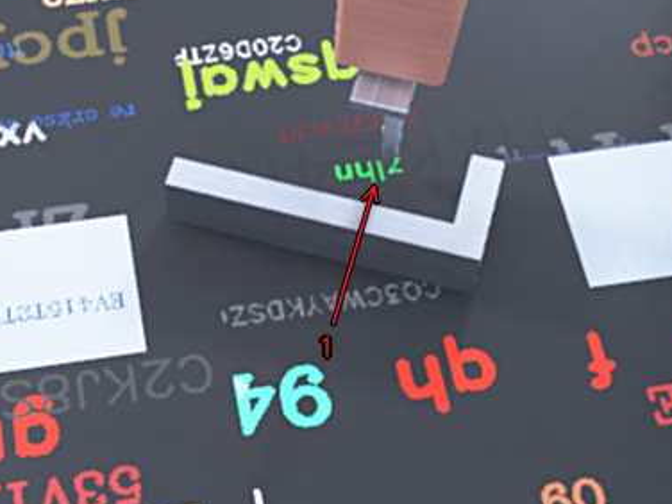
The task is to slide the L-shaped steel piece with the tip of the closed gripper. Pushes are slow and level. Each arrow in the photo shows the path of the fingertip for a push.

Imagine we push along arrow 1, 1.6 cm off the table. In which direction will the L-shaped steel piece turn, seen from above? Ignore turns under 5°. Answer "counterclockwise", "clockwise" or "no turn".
counterclockwise
